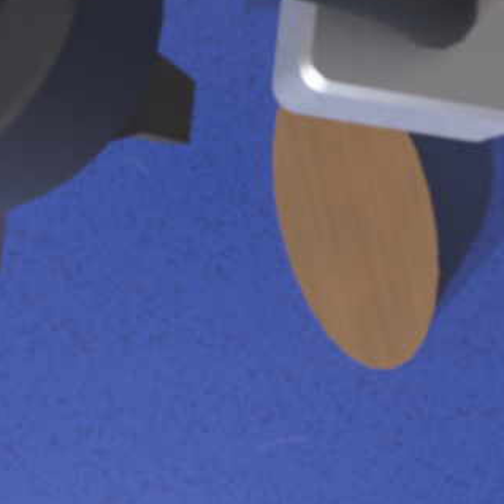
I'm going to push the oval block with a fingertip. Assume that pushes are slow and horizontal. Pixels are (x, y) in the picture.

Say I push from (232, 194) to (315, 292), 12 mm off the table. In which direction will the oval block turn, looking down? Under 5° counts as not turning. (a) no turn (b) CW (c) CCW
c
